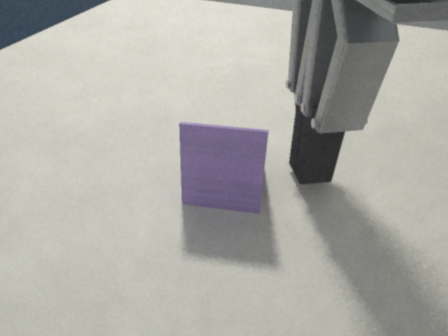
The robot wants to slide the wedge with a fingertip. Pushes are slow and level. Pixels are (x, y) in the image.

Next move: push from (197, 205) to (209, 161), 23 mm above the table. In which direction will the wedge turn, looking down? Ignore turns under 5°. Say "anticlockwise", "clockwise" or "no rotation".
clockwise
